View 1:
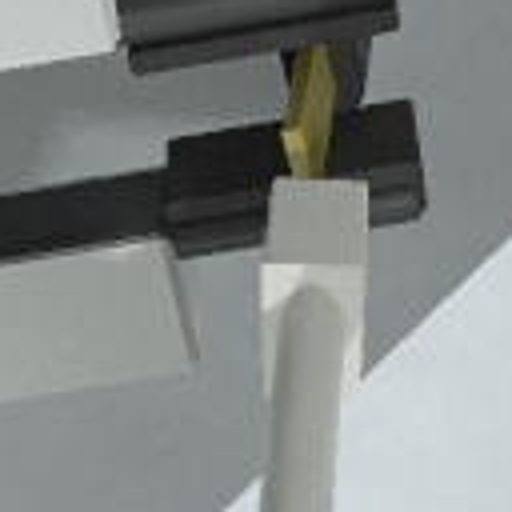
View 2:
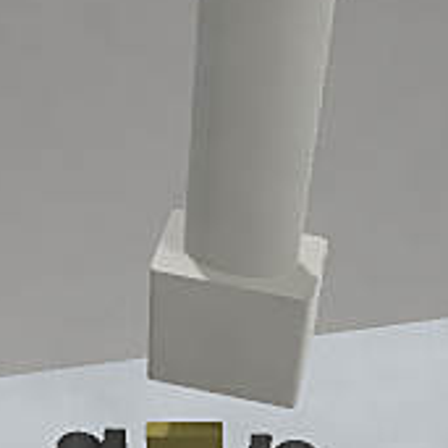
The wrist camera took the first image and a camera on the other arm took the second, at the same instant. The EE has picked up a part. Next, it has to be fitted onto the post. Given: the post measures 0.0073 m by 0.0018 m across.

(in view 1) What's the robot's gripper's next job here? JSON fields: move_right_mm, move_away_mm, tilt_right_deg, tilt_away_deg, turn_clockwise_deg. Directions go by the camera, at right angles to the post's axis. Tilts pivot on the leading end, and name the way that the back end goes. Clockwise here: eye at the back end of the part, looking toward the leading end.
{"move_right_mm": -2.7, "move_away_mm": -3.3, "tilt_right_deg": -2, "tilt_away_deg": -2, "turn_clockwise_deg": -14}
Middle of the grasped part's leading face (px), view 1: [319, 245]
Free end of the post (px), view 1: [300, 166]
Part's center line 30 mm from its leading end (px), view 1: [300, 460]
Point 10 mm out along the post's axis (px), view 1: [291, 224]
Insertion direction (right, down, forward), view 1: [0.07, -0.66, 0.75]
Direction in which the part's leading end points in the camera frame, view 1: [0.04, -0.68, 0.73]
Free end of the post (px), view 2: [184, 429]
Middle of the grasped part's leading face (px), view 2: [229, 365]
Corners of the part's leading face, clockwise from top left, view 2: [167, 320], [311, 349], [294, 412], [145, 381]
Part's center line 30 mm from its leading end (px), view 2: [257, 81]
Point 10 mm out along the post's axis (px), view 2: [184, 354]
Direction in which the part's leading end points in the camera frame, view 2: [-0.06, 0.65, 0.76]
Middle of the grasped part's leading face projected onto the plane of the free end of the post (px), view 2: [227, 418]
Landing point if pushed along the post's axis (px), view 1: [325, 204]
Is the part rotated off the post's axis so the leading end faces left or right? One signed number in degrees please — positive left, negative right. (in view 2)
+2
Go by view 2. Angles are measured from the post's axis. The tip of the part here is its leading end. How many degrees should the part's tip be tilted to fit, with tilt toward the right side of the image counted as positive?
2°
